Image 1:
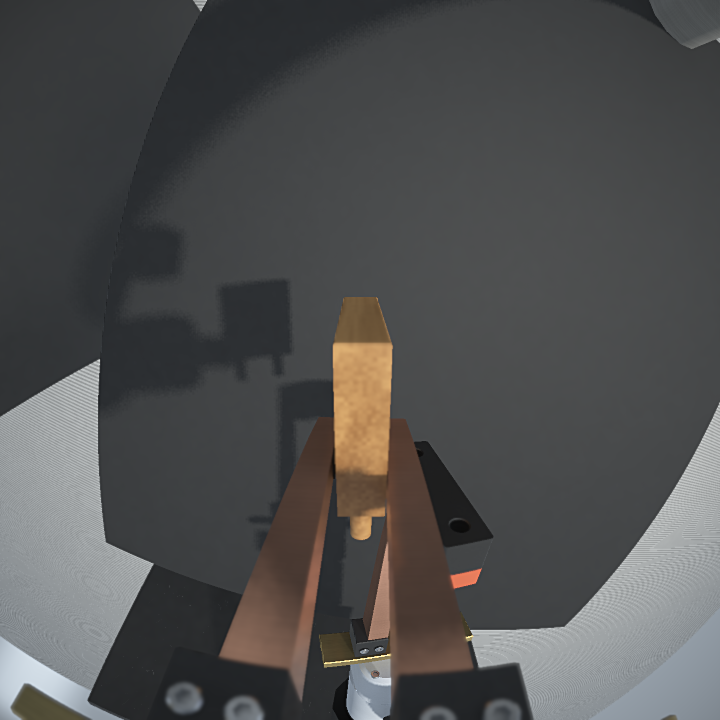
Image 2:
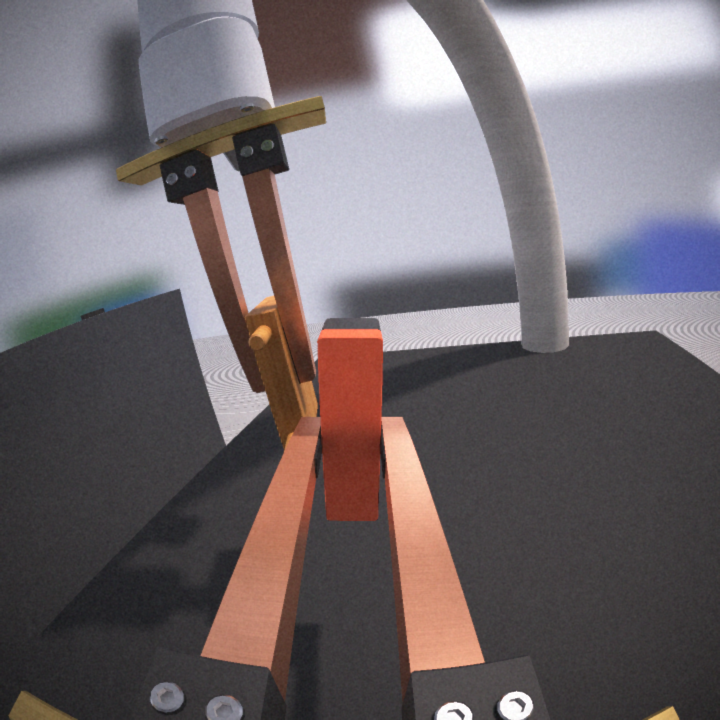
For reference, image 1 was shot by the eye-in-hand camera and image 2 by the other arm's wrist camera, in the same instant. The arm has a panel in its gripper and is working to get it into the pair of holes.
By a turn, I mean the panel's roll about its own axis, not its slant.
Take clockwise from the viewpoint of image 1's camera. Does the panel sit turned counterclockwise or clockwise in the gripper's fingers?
counterclockwise
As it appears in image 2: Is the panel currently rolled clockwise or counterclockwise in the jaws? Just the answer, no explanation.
clockwise
